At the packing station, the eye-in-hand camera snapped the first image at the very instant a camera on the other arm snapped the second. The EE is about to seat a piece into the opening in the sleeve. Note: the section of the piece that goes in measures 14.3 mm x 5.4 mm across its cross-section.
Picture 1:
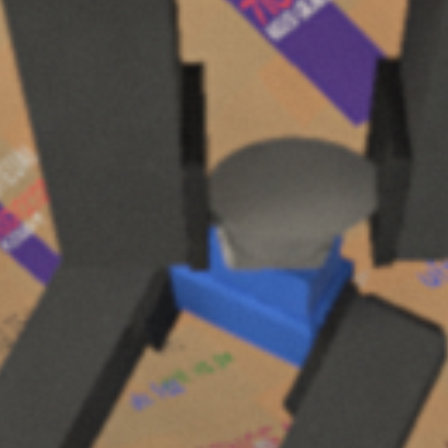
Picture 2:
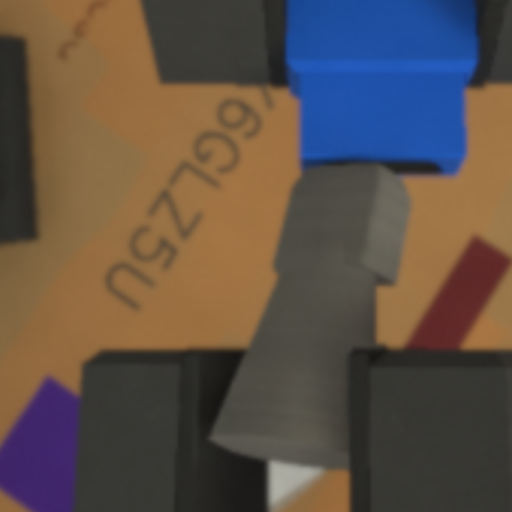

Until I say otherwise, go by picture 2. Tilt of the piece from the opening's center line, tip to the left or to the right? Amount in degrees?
11.6° right
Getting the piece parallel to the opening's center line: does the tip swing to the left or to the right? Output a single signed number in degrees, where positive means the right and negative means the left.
-11.6
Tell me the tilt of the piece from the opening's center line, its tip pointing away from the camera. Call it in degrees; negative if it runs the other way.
12.3
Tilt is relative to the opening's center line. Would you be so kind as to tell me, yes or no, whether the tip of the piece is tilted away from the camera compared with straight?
Yes
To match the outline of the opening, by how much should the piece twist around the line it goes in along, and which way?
Clockwise, 30.7°.
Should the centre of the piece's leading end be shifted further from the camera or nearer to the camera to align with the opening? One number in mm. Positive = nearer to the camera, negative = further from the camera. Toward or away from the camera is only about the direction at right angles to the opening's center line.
-3.7
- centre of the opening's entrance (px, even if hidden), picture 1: (260, 225)
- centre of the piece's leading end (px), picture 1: (272, 252)
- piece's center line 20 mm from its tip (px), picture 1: (286, 212)
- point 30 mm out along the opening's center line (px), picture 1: (253, 87)
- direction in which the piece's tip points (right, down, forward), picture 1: [-0.01, 0.27, 0.96]
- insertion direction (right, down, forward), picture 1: [0.07, 0.53, 0.85]
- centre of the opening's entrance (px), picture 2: (381, 168)
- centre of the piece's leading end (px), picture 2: (350, 174)
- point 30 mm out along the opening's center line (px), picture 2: (386, 444)
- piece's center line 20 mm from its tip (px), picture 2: (311, 348)
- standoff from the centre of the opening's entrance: 1.6 mm
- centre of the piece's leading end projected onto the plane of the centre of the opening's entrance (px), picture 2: (350, 160)
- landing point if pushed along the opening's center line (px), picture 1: (272, 258)
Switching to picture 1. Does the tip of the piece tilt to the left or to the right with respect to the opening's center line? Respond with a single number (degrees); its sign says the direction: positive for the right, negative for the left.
-4.5
